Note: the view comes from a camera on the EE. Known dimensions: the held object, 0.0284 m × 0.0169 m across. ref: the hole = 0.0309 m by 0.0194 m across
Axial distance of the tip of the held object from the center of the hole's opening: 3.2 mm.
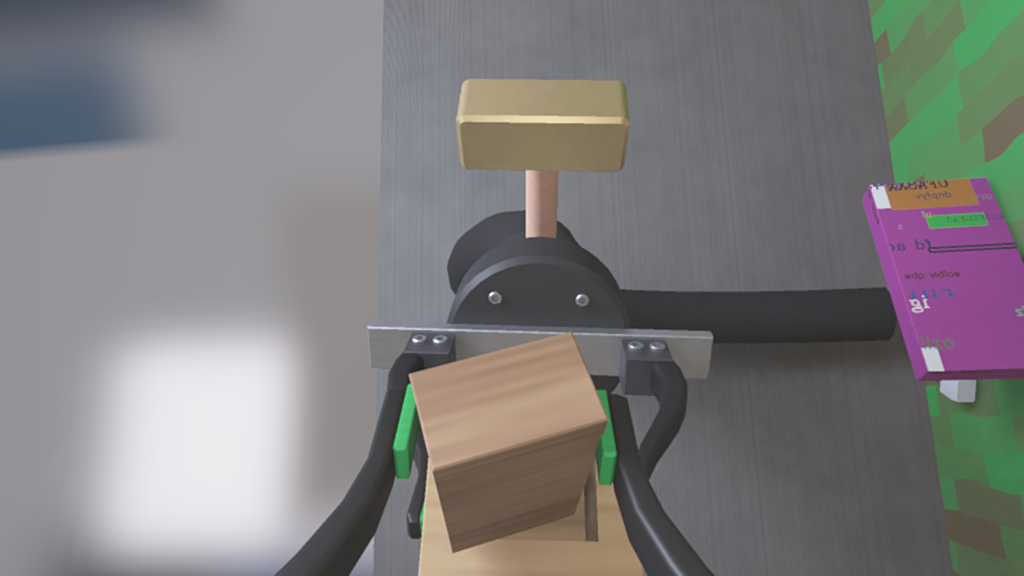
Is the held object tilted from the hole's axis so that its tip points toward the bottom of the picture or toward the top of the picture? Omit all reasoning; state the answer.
Down

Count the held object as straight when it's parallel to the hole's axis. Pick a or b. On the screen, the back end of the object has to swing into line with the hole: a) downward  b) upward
a

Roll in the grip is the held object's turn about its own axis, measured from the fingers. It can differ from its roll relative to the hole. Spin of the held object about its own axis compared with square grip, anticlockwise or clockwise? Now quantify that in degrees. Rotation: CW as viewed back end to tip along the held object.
Anticlockwise, 18.6°

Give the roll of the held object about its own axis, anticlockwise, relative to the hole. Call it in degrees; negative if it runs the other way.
18.6

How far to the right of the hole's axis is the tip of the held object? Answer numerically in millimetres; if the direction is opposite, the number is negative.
-6.4

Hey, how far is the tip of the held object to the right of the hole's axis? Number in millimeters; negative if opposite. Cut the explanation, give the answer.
-6.4

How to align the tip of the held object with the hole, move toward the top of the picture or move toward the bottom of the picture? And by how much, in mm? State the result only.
Up, 0.9 mm

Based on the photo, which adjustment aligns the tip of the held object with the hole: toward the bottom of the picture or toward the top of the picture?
Up

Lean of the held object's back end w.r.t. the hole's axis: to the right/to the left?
Right

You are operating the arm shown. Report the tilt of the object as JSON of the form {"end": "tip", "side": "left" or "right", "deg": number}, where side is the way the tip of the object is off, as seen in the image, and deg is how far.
{"end": "tip", "side": "left", "deg": 1.9}
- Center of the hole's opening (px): (531, 496)
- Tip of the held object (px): (503, 497)
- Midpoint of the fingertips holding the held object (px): (506, 401)
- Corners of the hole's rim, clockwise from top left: (468, 453), (595, 456), (598, 541), (463, 538)
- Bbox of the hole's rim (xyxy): [463, 453, 598, 541]
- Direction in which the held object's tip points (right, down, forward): [-0.02, 0.56, 0.82]
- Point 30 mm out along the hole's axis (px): (533, 465)
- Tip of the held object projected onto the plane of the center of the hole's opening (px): (503, 500)
